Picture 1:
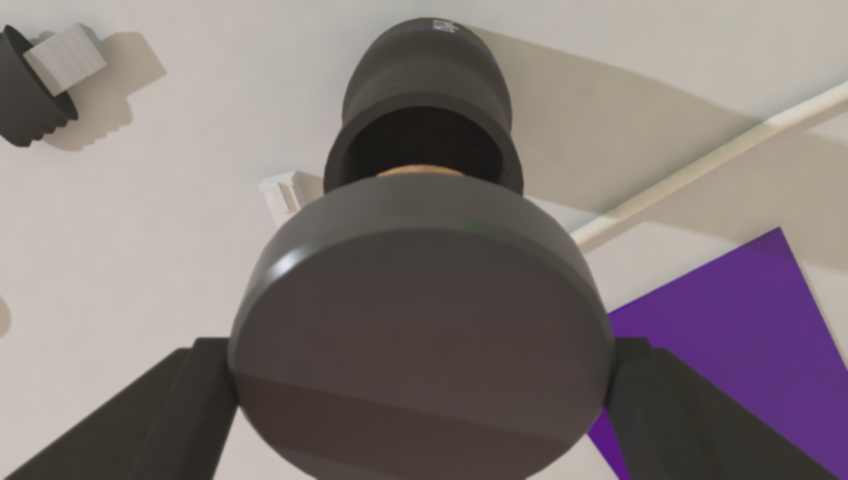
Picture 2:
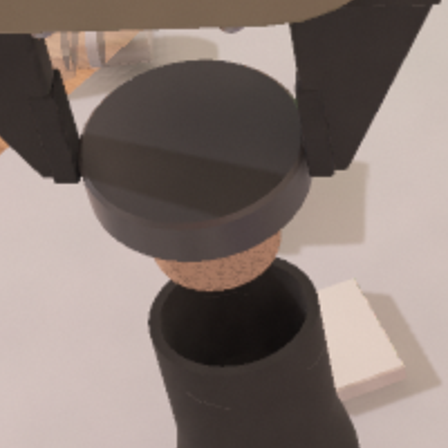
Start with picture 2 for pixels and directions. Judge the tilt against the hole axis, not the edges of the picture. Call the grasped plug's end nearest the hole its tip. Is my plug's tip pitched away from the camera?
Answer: Yes.
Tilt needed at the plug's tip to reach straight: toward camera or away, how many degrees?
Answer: Toward, 6.7°
